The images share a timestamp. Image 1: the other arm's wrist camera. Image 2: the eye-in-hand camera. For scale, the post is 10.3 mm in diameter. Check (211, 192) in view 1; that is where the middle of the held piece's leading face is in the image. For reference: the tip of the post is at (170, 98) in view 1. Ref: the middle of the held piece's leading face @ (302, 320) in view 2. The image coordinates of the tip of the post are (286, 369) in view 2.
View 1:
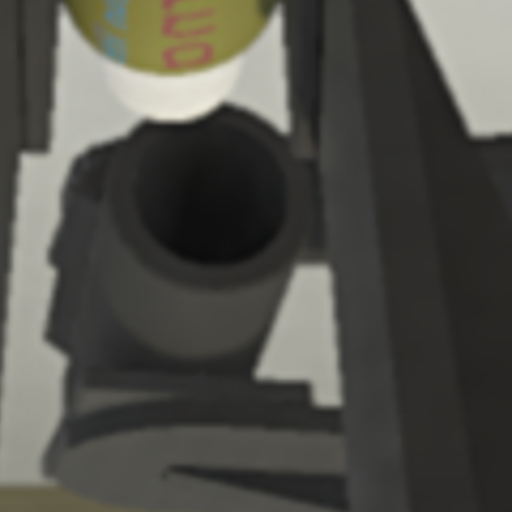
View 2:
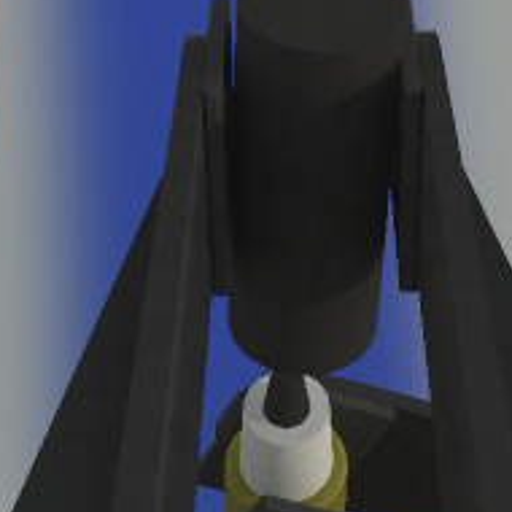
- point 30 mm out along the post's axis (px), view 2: (288, 169)
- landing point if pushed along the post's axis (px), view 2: (301, 392)
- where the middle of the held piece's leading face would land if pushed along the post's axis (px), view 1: (213, 119)
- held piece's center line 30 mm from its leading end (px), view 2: (317, 73)
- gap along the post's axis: 12 mm
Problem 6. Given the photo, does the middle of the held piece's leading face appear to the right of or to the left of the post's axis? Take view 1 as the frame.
right
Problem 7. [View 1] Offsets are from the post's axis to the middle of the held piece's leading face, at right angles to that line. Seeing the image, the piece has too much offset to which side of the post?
The right
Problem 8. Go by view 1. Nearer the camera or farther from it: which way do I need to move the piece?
Farther from it.
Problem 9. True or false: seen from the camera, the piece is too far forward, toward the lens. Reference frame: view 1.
True
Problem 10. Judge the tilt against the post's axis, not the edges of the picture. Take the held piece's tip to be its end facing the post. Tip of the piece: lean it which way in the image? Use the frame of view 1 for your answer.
Left
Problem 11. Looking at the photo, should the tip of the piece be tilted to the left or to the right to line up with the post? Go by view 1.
To the left.
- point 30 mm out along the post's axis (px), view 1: (170, 273)
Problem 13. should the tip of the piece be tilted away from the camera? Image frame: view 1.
no
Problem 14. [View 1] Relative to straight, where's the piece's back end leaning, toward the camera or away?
It's leaning toward the camera.
